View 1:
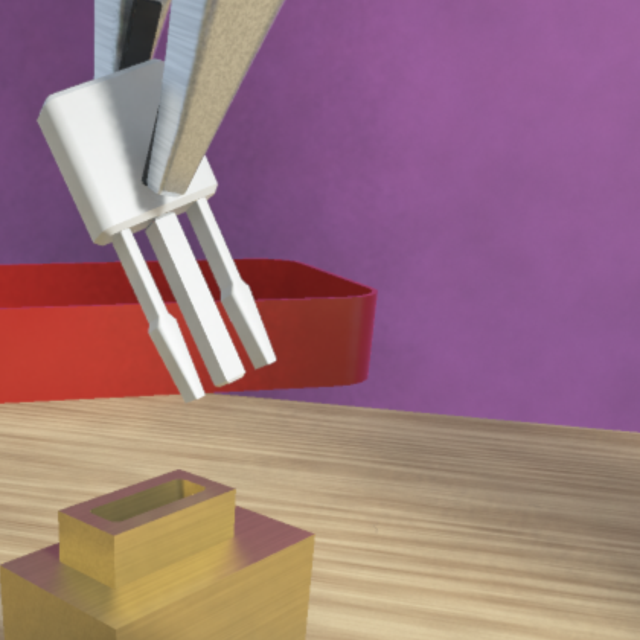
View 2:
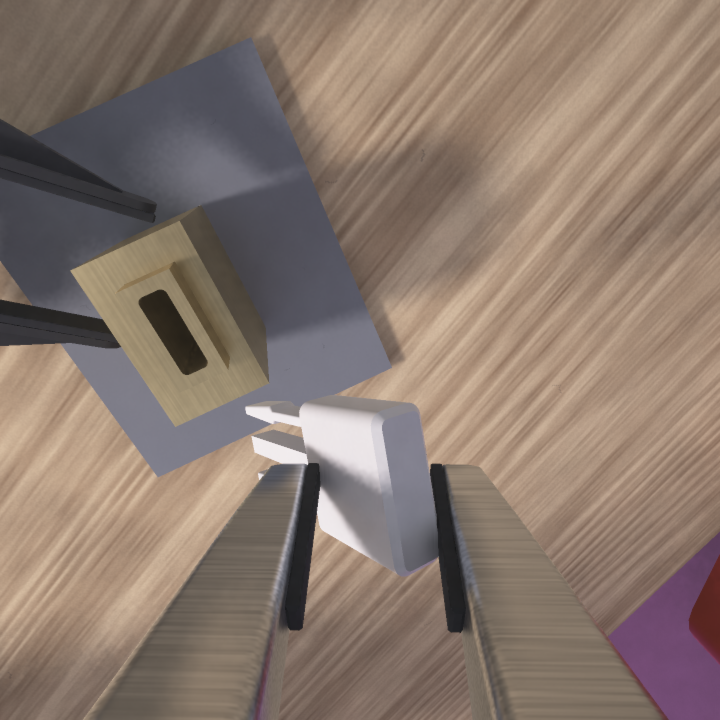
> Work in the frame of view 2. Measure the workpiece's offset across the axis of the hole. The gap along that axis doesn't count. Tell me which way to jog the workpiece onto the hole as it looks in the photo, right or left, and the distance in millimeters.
Left, 21.8 millimeters

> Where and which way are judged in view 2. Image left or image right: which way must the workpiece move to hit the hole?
Image left

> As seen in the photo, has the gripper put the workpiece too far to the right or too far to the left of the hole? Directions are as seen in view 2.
It has put it too far to the right.

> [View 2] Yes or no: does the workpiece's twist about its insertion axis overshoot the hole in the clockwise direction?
Yes

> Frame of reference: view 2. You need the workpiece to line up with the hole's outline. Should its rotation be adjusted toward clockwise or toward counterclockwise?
It should be adjusted toward counterclockwise.

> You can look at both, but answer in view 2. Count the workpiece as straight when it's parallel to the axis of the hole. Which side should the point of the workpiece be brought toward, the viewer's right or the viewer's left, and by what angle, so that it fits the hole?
The viewer's right, 17°

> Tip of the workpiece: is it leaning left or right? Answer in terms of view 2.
Left.

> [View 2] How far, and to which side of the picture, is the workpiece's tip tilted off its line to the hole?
17° to the left

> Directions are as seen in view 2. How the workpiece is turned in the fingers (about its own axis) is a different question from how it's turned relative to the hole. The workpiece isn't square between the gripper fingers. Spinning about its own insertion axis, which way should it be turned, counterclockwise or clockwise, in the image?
clockwise

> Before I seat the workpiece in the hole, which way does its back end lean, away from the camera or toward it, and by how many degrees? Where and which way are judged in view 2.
Toward the camera, by 24 degrees.

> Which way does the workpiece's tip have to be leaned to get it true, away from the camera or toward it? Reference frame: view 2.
Toward

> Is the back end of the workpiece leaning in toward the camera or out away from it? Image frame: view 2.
toward

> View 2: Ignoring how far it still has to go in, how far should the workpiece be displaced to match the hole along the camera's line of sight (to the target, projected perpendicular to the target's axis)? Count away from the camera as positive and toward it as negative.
-16.7 mm

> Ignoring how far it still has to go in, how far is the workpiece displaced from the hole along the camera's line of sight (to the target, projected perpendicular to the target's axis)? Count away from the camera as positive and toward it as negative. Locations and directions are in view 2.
+16.7 mm
